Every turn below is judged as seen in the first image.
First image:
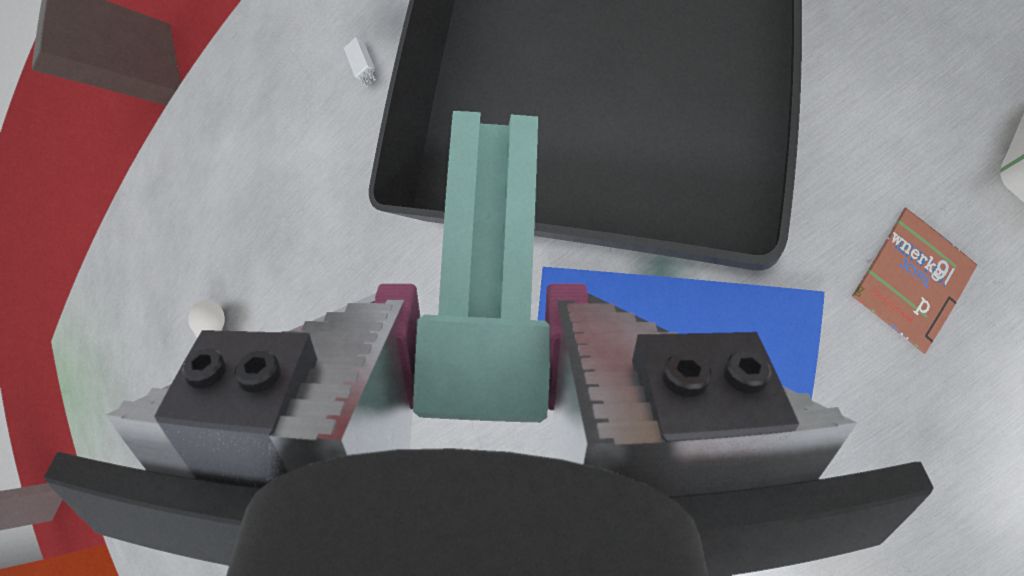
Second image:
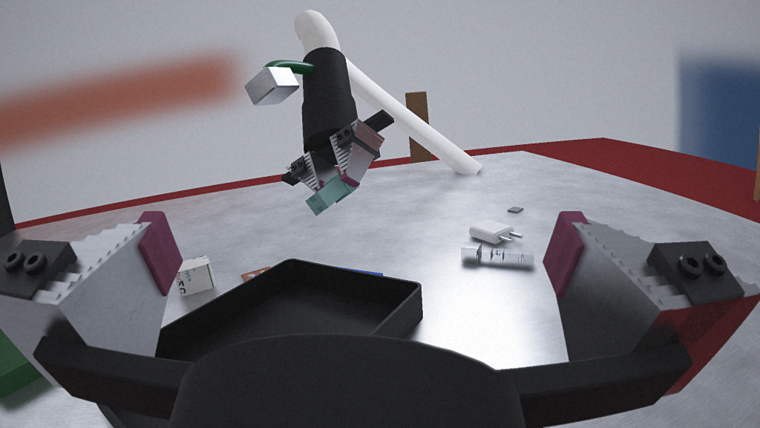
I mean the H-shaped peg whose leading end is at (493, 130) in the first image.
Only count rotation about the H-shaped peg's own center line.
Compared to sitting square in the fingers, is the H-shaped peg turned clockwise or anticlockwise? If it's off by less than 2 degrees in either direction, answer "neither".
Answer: clockwise
